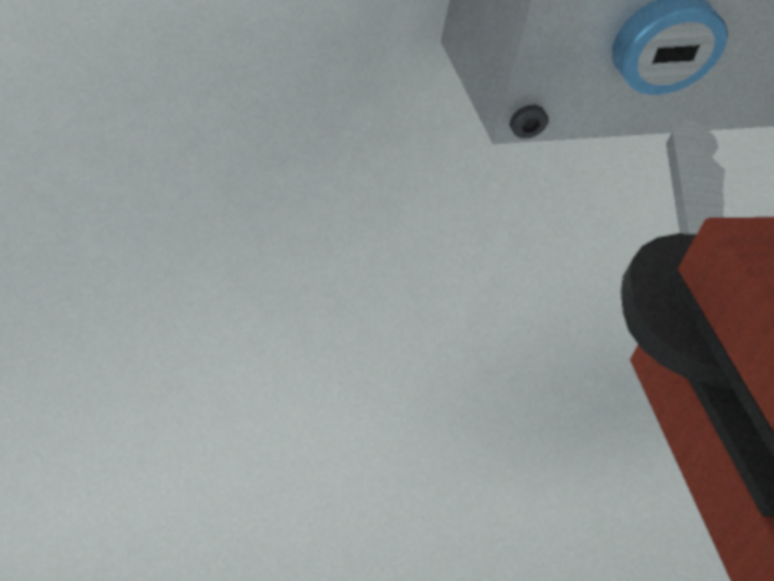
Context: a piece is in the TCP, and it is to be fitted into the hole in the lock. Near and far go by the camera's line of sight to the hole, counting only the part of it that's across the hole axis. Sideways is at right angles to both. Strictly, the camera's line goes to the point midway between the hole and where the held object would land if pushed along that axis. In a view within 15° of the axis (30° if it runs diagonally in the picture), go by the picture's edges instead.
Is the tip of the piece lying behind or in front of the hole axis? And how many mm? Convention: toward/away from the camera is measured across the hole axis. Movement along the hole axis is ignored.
In front, 8.0 mm

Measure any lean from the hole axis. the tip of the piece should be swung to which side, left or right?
left

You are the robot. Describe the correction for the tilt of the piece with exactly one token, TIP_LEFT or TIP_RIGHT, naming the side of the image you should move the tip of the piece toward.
TIP_LEFT

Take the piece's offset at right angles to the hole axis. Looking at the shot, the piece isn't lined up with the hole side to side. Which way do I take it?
Right

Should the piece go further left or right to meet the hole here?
right

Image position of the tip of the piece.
(689, 128)

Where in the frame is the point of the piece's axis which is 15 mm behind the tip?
(701, 191)

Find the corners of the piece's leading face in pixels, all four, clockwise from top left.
(686, 120), (700, 122), (693, 135), (679, 133)

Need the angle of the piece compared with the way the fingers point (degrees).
15°

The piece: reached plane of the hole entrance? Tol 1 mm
No

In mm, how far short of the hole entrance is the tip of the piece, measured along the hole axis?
24.9 mm

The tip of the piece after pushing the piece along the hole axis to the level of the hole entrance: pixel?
(628, 45)

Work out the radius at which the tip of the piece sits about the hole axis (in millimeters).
9.4 mm

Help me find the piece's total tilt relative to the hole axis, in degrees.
17°
